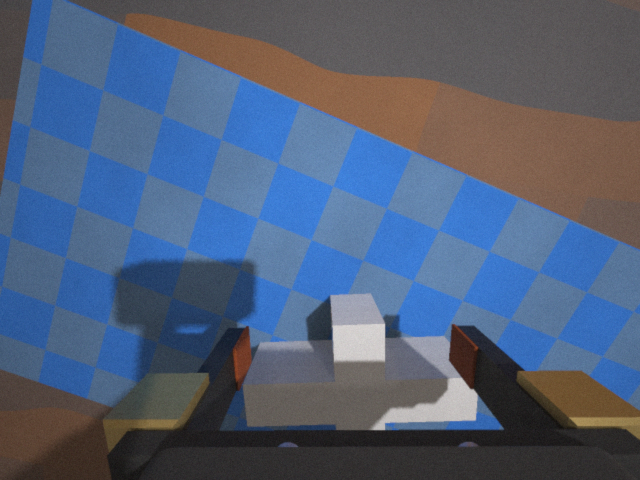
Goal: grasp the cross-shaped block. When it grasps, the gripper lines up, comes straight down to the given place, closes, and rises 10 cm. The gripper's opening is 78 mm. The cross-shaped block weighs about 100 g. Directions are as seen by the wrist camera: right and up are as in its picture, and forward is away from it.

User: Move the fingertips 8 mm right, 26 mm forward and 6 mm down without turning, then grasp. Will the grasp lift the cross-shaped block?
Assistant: Yes.
